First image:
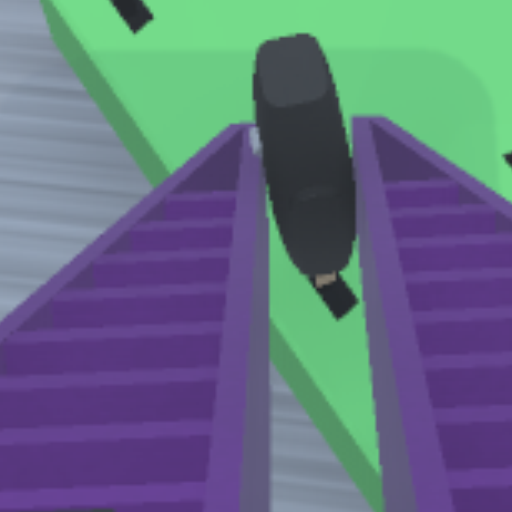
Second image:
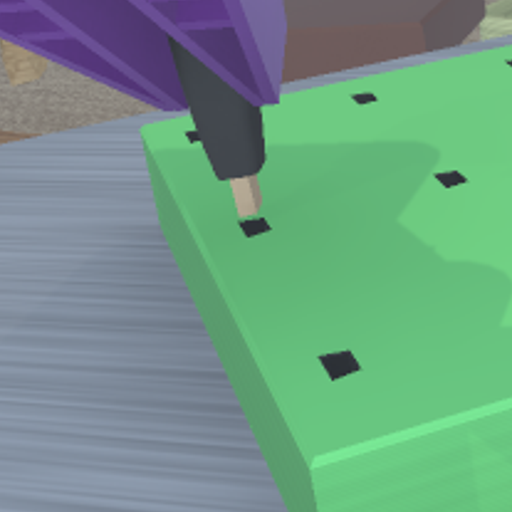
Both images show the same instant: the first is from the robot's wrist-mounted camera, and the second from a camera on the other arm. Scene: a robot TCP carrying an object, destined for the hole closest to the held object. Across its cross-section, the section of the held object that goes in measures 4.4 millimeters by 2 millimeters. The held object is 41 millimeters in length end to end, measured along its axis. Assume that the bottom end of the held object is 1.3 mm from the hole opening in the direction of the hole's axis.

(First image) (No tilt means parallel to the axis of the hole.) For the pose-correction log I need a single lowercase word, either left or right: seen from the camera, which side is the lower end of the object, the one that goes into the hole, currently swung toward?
right
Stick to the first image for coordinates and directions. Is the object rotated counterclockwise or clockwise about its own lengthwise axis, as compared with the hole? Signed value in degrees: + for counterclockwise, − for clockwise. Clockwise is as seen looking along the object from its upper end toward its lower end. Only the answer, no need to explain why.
-23
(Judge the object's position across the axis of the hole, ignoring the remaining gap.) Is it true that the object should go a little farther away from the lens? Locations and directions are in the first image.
No
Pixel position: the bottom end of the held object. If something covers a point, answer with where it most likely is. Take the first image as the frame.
[323, 265]
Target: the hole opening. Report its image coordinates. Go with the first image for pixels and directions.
[334, 291]
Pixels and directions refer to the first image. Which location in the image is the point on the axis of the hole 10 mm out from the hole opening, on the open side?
[333, 251]
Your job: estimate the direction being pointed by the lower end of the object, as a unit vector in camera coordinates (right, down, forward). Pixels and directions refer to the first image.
[0.11, 0.41, 0.90]
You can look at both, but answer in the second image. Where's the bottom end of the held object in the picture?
[251, 208]
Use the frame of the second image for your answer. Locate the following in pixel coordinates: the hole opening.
[255, 226]
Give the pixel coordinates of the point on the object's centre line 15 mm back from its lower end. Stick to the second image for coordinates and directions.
[221, 87]
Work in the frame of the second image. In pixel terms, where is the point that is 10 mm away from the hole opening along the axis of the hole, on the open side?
[239, 144]
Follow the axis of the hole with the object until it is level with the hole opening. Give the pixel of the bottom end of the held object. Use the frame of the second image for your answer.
[253, 219]
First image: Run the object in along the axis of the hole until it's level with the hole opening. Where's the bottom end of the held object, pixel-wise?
[323, 270]
